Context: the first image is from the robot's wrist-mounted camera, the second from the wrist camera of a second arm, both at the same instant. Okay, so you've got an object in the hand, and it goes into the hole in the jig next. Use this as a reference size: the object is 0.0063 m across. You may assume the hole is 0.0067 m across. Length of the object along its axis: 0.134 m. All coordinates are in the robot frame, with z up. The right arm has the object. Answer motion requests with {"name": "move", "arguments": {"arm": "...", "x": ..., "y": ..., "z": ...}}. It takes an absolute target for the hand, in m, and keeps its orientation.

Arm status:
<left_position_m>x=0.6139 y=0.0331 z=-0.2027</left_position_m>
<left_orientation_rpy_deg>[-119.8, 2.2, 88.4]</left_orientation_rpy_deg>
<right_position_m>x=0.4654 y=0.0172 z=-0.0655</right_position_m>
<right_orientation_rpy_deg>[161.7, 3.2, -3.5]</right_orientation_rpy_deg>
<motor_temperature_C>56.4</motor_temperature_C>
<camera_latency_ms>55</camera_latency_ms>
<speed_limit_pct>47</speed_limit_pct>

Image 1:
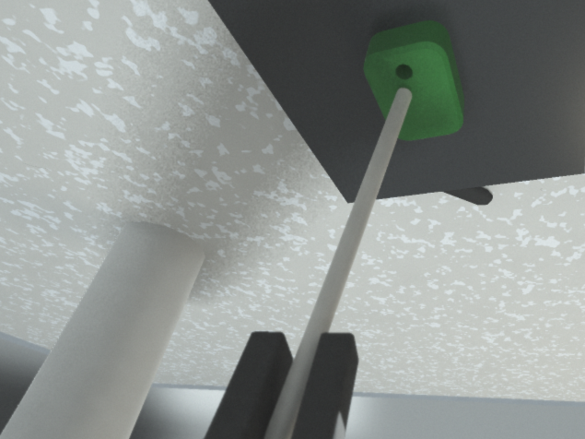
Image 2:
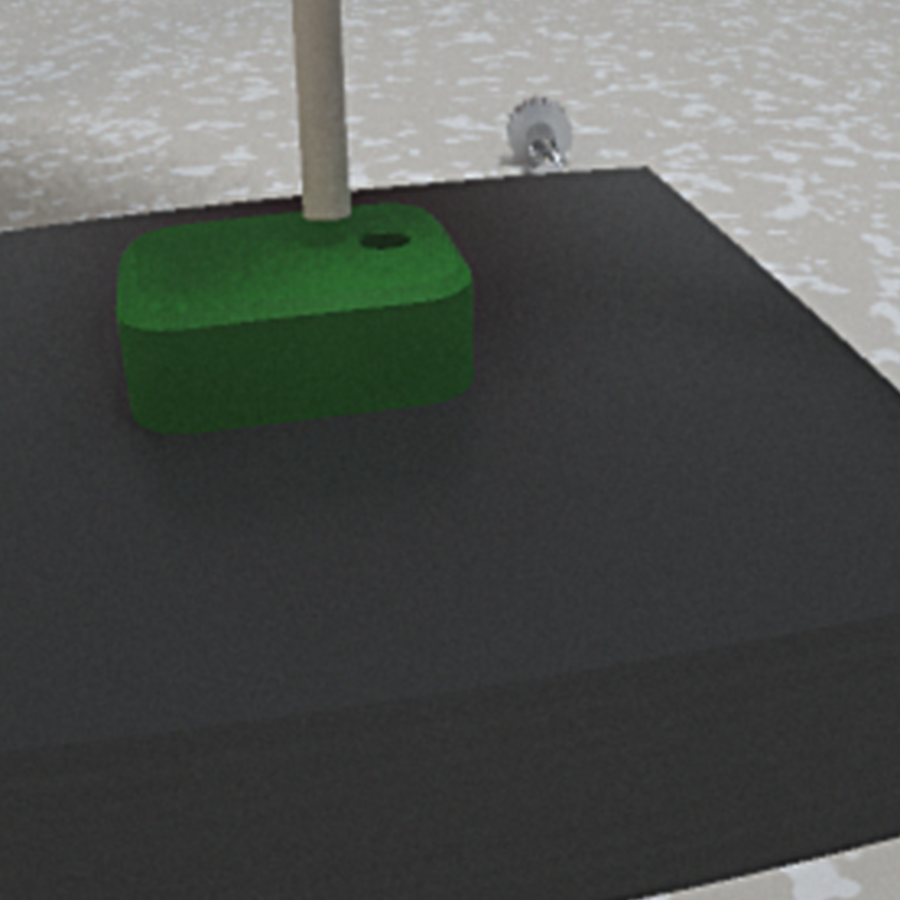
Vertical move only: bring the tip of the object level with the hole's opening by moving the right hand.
{"name": "move", "arguments": {"arm": "right", "x": 0.4654, "y": 0.0172, "z": -0.0691}}
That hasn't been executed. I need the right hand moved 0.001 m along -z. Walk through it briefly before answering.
Now at x=0.4654 y=0.0172 z=-0.0655
Move by x=0.0000 y=0.0000 z=-0.0010
x: 0.4654 + 0.0000 = 0.4654
y: 0.0172 + 0.0000 = 0.0172
z: -0.0655 - 0.0010 = -0.0665
So: {"name": "move", "arguments": {"arm": "right", "x": 0.4654, "y": 0.0172, "z": -0.0665}}
